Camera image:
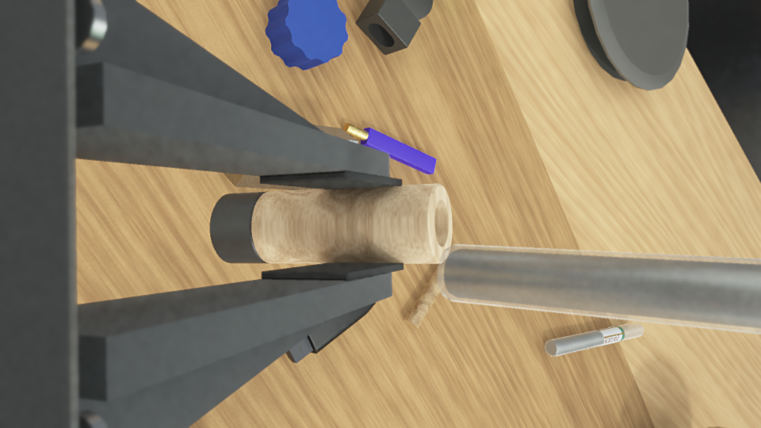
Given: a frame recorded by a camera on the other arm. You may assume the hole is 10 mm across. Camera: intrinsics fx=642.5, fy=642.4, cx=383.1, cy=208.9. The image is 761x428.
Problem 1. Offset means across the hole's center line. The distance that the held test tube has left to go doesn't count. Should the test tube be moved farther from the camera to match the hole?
Yes
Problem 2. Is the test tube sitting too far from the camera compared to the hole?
No
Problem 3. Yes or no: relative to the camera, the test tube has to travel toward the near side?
No
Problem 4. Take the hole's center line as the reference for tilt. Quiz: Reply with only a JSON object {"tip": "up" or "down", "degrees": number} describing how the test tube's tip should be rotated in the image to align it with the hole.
{"tip": "down", "degrees": 3}
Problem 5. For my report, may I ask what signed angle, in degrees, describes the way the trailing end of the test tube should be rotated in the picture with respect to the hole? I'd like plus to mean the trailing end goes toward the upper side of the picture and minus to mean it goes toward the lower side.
+3°
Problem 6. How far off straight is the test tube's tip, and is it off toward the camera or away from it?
13°, away from the camera
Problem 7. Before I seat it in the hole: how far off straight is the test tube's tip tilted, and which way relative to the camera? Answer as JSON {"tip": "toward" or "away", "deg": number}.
{"tip": "away", "deg": 13}
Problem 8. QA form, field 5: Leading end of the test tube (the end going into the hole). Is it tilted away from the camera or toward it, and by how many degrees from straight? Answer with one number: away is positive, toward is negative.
13°
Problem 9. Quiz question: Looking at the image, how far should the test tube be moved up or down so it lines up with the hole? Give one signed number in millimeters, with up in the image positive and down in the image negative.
+8.9 mm
